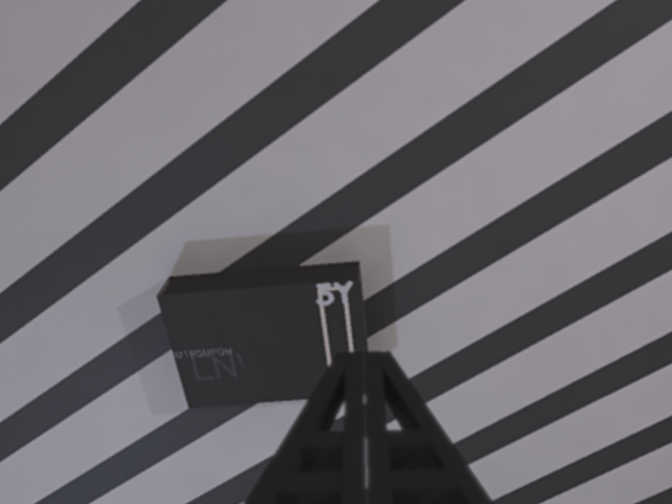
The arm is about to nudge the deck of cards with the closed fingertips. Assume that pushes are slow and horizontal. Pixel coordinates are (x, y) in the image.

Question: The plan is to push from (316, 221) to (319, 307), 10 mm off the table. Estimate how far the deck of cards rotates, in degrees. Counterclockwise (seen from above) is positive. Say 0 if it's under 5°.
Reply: -15
